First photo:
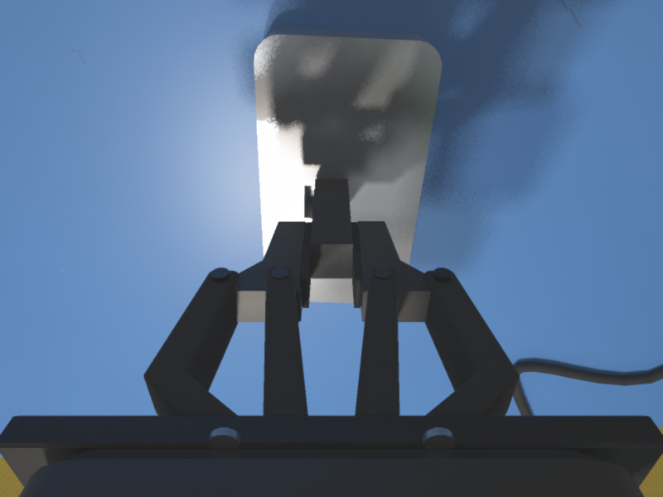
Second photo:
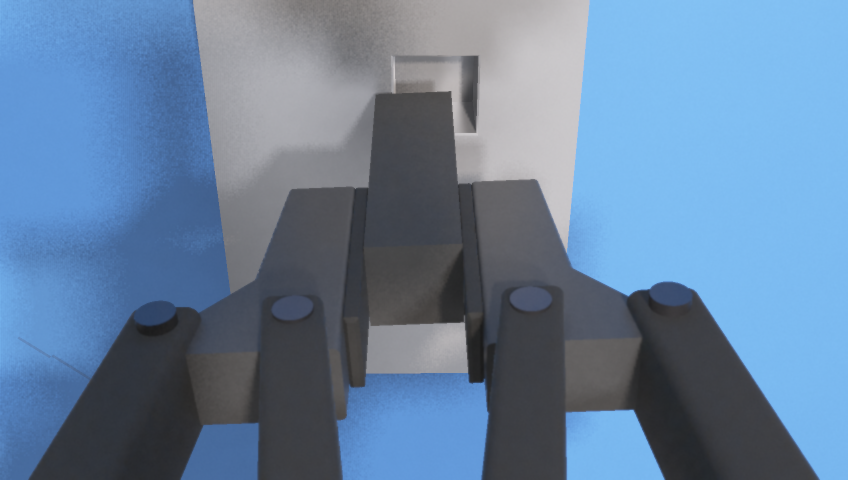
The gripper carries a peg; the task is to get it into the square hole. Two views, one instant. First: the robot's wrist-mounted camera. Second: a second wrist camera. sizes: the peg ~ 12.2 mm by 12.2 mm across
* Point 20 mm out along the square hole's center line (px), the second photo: x=437, y=153

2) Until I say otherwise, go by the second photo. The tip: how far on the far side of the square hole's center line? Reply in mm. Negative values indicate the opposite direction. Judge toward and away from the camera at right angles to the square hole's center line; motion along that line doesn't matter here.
4.7

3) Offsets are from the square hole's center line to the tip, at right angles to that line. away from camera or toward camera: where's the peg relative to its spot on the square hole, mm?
away from camera, 4.7 mm
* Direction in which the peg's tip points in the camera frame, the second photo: [0.00, -0.54, 0.84]
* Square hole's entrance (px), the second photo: x=435, y=96
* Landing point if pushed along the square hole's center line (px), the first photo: x=331, y=192
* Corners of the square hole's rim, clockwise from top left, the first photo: x=304, y=186, x=340, y=187, x=339, y=218, x=304, y=217

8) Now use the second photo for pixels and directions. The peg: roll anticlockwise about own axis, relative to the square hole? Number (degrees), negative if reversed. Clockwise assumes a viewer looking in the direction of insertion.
2

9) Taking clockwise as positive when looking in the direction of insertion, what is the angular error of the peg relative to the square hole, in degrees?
-2°

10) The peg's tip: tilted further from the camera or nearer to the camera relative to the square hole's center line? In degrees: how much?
0°

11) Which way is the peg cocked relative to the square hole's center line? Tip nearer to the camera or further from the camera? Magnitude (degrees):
0°
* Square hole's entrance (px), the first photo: x=322, y=202
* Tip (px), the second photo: x=415, y=126
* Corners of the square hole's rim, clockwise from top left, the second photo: x=393, y=57, x=478, y=56, x=476, y=133, x=394, y=134

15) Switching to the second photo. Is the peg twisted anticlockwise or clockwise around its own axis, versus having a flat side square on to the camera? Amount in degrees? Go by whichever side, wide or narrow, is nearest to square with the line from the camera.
Anticlockwise, 3°
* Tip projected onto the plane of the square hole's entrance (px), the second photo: x=415, y=122
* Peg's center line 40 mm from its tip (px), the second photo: x=415, y=262
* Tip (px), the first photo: x=331, y=193
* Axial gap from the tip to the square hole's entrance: 1.5 mm
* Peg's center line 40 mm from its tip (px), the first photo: x=331, y=252

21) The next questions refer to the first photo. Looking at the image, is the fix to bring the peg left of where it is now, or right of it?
The fix is to bring it left.

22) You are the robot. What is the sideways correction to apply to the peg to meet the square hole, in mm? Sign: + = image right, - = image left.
-3.4 mm
